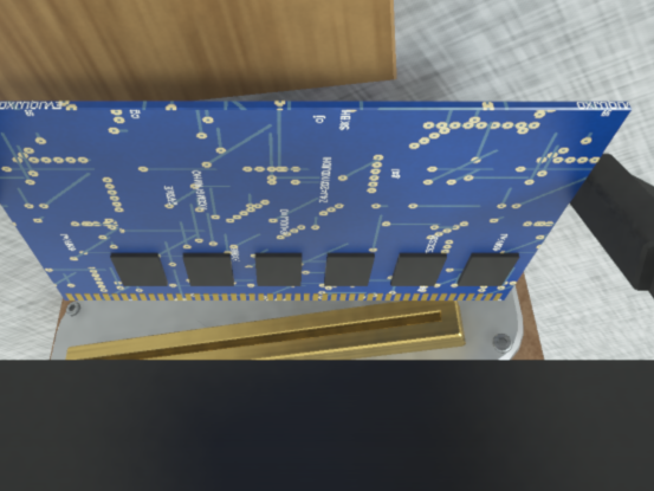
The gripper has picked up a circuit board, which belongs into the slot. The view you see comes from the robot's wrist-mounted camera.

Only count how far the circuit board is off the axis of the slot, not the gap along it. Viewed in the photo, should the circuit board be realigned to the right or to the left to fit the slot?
Left
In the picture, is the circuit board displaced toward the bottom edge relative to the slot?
No
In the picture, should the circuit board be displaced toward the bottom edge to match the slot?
Yes
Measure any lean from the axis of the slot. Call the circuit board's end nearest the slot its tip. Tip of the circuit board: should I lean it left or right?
Right.
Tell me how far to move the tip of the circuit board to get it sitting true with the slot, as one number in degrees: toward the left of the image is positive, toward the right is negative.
-20°
